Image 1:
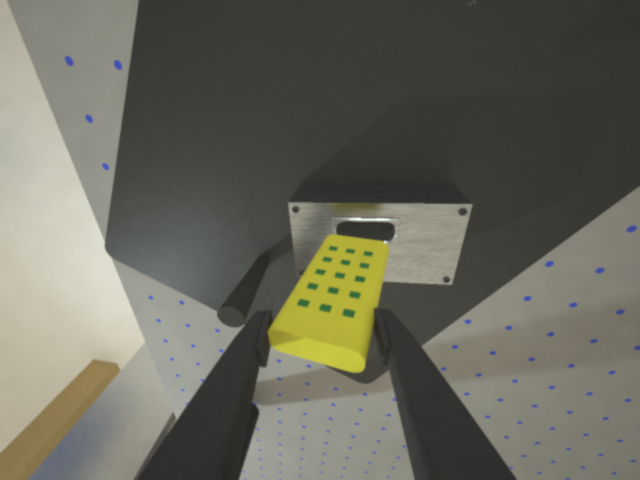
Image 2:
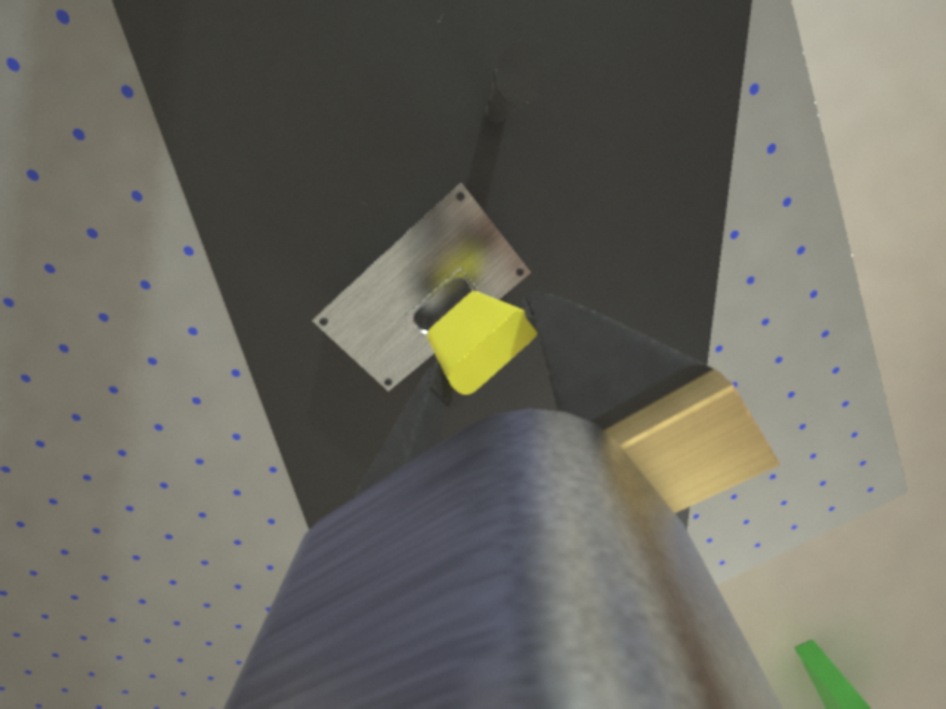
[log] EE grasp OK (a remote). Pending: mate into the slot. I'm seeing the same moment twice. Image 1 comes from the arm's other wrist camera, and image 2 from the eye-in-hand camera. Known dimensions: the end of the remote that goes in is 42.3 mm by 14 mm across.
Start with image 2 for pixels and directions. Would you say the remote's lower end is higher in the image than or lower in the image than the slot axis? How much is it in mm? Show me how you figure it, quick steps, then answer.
Tip at (457, 319), slot at (442, 305)
Gap along the axis ≈ 31.4 mm
Pushed straight in, it lands at (455, 306)
Its miss has a component of 0.8 px down in the image
Scale that way ≈ 1.45 px/mm
Offset = 0.8 / 1.45 = 0.6 mm
Final answer: 0.6 mm lower
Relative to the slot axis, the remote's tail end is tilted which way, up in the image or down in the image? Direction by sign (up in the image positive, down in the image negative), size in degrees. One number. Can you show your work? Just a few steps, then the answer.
Tip at (457, 319)
50 mm back along its center line: (475, 336)
If it were straight, that would be at (461, 350)
The difference has a component of 12.6 px up in the image
At about 1.96 px/mm, that's 12.6 / 1.96 = 6.4 mm
Its tail end leans asin(6.4 / 50) = 7° that way, so its tip points down in the image
Final answer: 7
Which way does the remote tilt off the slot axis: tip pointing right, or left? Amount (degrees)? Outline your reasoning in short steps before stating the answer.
Tip at (457, 319)
50 mm back along its center line: (475, 336)
If it were straight, that would be at (461, 350)
The difference has a component of 14.3 px right
At about 2.09 px/mm, that's 14.3 / 2.09 = 6.8 mm
Its tail end leans asin(6.8 / 50) = 8° that way, so its tip points left
Final answer: 8° left
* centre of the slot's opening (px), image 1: (365, 232)
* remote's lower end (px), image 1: (356, 246)
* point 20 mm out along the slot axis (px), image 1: (365, 245)
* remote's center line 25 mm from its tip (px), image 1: (347, 268)
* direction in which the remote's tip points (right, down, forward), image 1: [0.32, -0.49, 0.81]
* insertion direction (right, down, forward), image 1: [0.14, -0.50, 0.86]
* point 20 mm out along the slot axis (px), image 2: (442, 313)
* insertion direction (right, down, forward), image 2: [-0.08, -0.37, 0.92]
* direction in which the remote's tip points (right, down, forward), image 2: [-0.22, -0.24, 0.95]
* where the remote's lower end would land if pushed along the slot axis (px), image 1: (357, 225)
